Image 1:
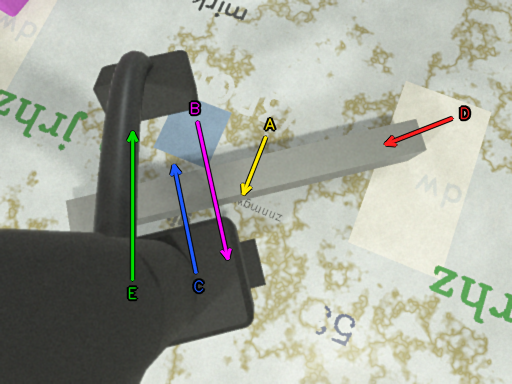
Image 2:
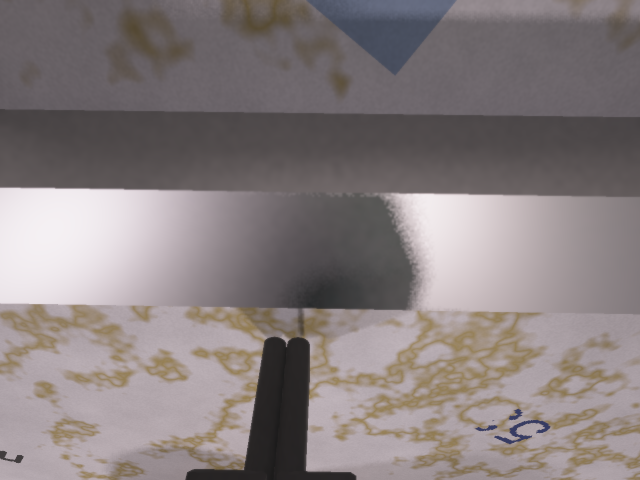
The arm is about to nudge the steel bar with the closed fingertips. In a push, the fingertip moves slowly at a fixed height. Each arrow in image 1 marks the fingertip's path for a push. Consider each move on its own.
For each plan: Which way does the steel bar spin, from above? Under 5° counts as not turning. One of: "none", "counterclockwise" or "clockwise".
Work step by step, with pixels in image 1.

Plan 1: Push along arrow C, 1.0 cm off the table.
Center of mass: (248, 179)
Path: (195, 272) to (174, 165)
Looking along the push, its line passes 5.3 cm left of the center of mass.
Pushing on the left turns it clockwise.
Answer: clockwise

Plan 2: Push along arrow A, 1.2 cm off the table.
Center of mass: (248, 179)
Path: (265, 137) to (243, 193)
The line of the push goes through the center of mass.
That leaves almost no lever to turn it.
Answer: none
